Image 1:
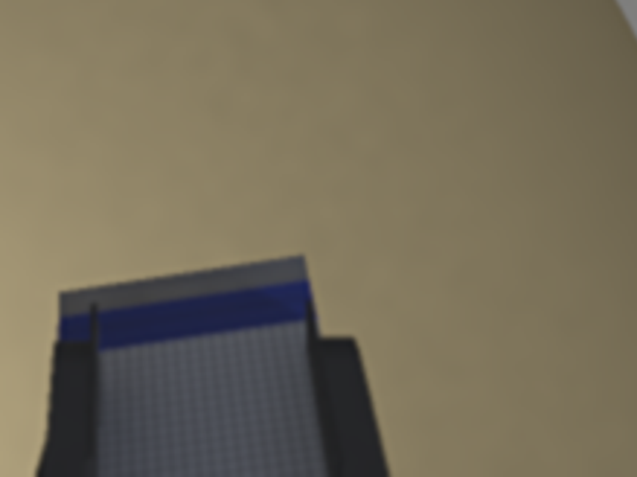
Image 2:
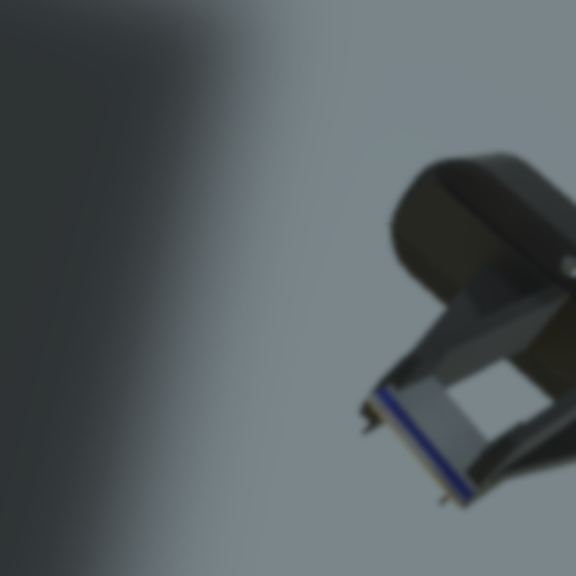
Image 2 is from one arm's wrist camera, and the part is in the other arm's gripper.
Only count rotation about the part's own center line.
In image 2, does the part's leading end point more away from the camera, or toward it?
Toward
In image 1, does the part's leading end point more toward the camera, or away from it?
Away
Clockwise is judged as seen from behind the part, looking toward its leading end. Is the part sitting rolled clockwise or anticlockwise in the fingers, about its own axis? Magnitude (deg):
9° anticlockwise
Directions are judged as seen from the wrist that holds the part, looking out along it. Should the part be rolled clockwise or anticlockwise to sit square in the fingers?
Clockwise
